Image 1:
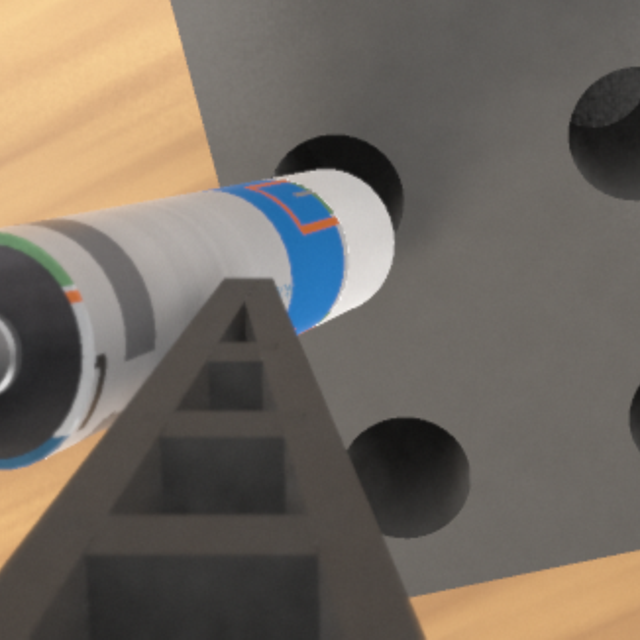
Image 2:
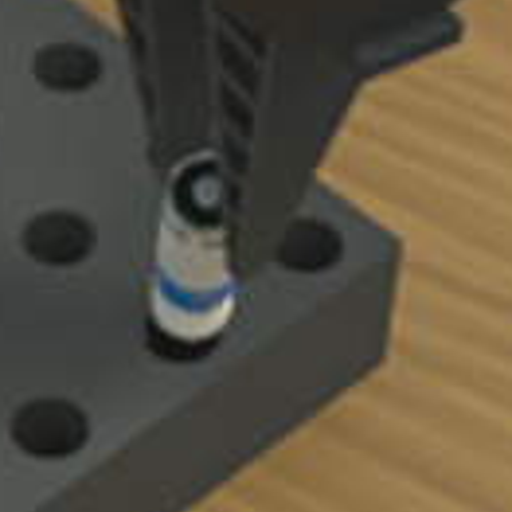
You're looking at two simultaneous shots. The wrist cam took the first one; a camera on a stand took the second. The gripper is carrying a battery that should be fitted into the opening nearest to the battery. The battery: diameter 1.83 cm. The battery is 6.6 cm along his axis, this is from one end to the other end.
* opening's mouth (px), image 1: [335, 200]
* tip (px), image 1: [328, 240]
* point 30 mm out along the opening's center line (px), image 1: [313, 277]
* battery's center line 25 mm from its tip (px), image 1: [236, 270]
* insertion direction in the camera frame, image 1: [0.00, -0.16, 0.99]
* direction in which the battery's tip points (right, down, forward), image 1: [0.31, 0.02, 0.95]
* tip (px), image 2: [191, 301]
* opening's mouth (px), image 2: [181, 334]
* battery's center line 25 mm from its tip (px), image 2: [197, 262]
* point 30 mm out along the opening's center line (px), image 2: [187, 247]
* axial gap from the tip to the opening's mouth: 10 mm
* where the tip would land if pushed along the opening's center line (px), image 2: [189, 331]
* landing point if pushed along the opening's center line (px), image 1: [335, 215]
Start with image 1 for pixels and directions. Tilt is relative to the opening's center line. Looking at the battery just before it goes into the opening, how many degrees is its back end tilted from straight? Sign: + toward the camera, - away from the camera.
+5°
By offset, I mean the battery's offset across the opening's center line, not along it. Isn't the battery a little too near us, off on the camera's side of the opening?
No
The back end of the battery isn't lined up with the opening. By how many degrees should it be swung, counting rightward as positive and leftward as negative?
+21°
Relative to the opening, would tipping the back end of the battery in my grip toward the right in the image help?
Yes
